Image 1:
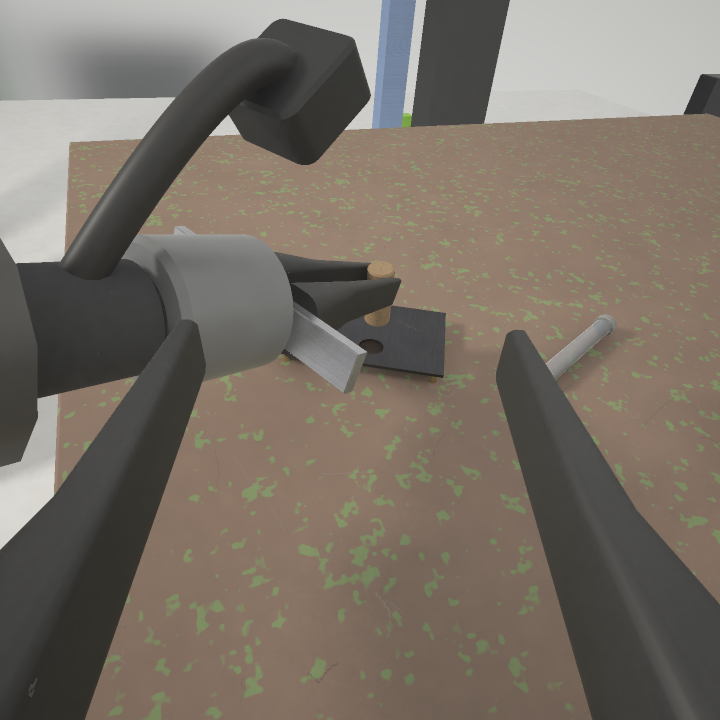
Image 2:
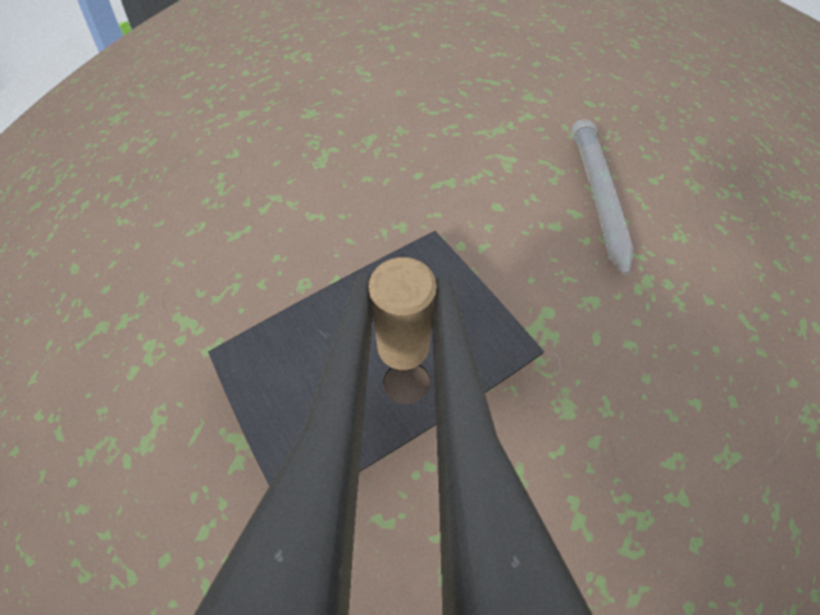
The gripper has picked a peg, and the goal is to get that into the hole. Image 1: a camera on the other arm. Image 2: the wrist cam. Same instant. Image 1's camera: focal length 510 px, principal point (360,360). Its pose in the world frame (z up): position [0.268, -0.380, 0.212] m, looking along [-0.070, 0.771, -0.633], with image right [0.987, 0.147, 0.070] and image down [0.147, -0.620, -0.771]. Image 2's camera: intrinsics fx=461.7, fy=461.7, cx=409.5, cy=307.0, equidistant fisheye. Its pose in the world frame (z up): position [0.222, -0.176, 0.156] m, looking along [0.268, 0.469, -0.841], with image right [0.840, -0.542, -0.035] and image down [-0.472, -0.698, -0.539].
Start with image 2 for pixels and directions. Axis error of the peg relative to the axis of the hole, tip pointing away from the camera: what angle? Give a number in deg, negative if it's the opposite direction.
5
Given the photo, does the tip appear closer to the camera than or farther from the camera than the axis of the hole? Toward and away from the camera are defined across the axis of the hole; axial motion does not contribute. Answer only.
Farther
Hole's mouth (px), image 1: (371,346)
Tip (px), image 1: (376,319)
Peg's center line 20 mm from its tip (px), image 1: (379,293)
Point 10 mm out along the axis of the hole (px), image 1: (372,334)
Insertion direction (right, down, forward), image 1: [-0.07, 0.77, 0.63]
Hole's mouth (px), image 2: (406,381)
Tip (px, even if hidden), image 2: (403,346)
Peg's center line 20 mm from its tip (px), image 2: (403,318)
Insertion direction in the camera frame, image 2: [0.03, 0.54, 0.84]
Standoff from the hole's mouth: 20 mm
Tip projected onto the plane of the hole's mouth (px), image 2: (406,373)
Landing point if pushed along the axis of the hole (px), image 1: (374,344)
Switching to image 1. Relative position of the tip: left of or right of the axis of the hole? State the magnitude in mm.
2 mm right
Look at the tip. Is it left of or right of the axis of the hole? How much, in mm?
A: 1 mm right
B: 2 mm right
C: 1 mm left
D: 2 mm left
B
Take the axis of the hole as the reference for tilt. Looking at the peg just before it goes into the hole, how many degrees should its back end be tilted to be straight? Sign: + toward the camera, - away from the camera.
-5°
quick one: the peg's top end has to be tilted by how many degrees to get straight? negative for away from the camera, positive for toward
-5°
